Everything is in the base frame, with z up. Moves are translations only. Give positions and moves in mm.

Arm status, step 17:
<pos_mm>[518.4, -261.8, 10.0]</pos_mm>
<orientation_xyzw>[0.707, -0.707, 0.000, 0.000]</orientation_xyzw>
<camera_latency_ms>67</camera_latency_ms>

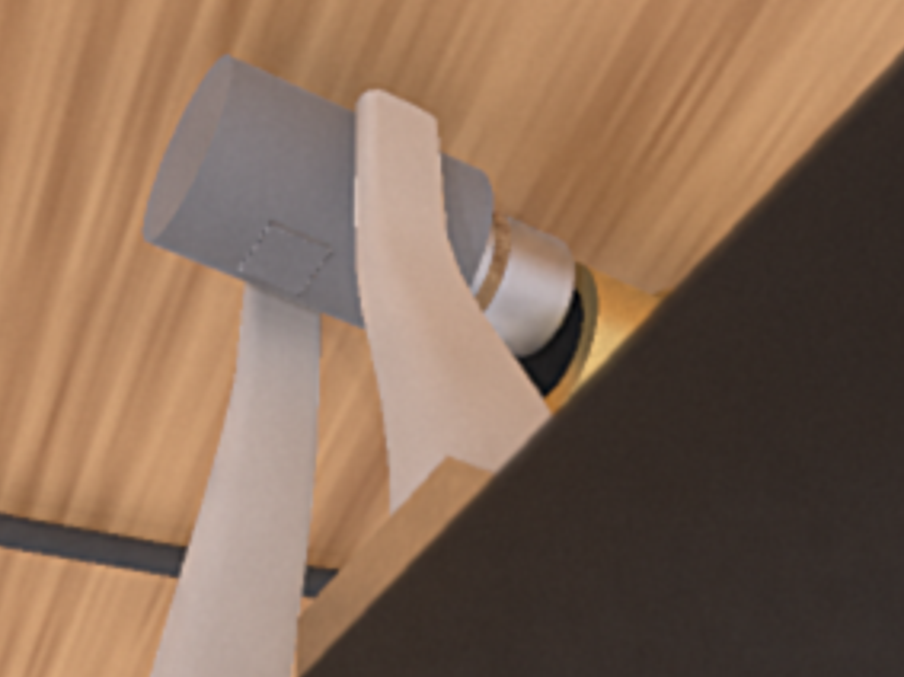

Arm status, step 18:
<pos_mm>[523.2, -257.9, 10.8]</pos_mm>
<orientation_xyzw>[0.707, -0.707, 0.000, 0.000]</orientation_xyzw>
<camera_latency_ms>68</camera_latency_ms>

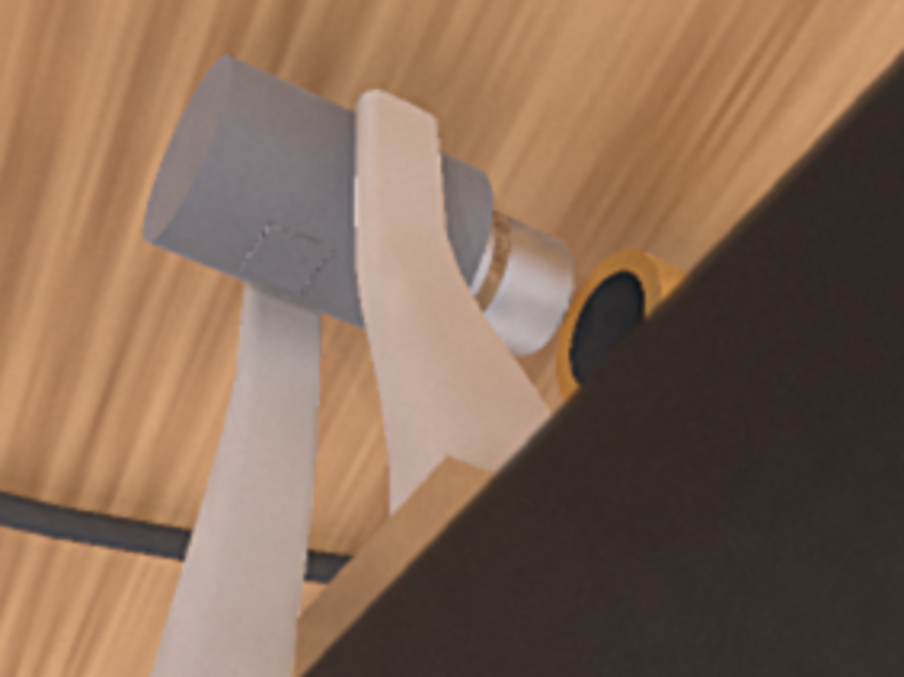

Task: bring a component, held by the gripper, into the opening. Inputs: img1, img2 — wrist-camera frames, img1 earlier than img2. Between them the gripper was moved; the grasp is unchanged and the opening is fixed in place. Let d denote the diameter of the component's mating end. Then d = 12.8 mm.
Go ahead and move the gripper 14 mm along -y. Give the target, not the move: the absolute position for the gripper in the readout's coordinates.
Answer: [523.2, -271.9, 10.8]
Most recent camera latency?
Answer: 68 ms
